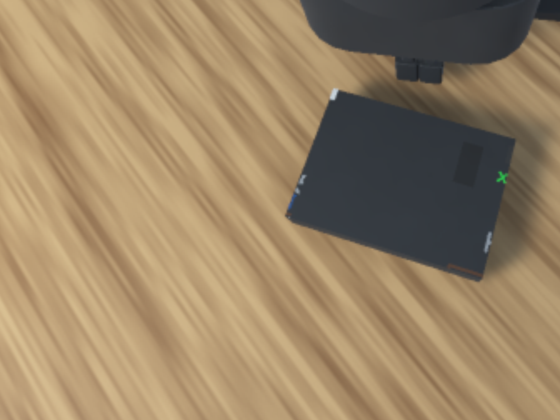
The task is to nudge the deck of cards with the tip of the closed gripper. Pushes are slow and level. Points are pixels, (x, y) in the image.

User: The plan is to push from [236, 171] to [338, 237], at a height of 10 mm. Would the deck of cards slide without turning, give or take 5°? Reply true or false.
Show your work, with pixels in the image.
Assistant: In the image, it goes mostly right.
The center of mass is at [403, 181].
The push's line passes below the center of mass.
Pushing right, below the center of mass, turns it counterclockwise.
Answer: false
